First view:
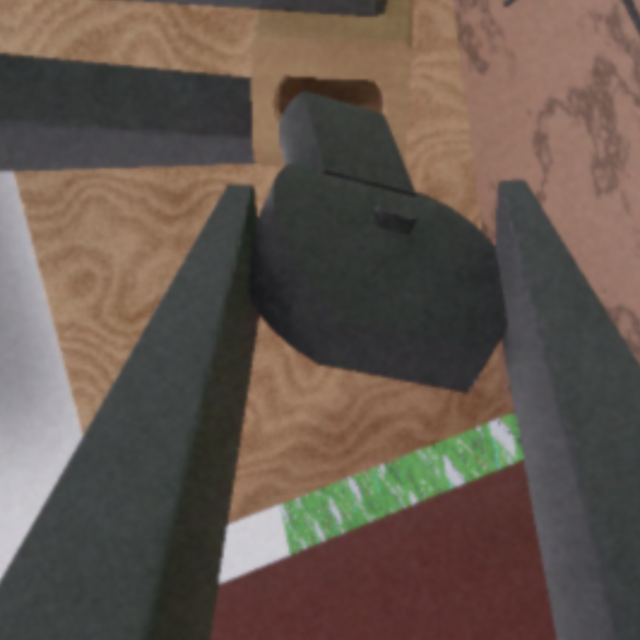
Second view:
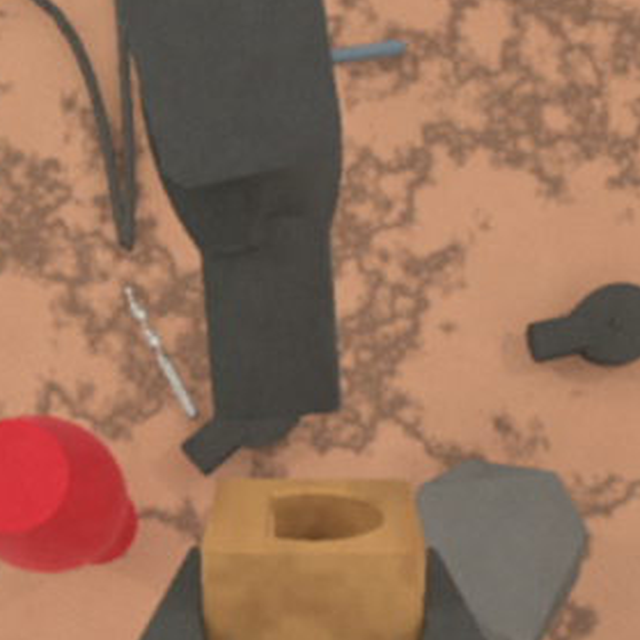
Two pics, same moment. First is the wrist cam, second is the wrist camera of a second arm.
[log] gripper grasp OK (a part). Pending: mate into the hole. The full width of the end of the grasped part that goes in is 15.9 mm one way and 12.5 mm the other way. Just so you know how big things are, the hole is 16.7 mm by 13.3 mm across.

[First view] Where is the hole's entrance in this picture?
(330, 106)

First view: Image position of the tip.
(331, 126)

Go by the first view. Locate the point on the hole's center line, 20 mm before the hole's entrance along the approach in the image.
(322, 185)

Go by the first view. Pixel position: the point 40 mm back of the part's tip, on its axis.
(388, 302)

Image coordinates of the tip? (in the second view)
(274, 414)

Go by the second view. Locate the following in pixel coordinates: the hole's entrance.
(313, 512)

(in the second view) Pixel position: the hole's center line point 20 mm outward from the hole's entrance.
(314, 346)

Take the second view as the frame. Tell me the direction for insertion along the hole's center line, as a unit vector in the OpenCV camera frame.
[0.00, 0.94, 0.35]

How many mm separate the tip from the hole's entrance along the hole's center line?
11.8 mm

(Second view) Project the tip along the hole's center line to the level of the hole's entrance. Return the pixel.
(275, 510)

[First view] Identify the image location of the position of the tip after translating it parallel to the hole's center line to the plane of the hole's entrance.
(335, 82)

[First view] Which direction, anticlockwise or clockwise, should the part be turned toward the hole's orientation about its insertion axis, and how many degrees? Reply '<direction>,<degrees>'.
anticlockwise,22

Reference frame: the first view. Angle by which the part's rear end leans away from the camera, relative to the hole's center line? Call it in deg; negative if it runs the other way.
-5

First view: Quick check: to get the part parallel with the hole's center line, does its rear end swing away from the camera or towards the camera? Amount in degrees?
away, 5 degrees

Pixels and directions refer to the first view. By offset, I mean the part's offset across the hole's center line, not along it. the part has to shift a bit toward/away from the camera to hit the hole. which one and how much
away, 4.6 mm

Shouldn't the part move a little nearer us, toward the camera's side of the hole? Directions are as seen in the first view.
No

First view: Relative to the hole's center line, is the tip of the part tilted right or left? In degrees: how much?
left, 12 degrees

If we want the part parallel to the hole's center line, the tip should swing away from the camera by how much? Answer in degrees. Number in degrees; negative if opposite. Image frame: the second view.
13

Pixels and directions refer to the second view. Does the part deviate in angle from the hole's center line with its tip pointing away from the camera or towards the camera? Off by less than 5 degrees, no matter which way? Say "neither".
towards

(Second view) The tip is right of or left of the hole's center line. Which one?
left
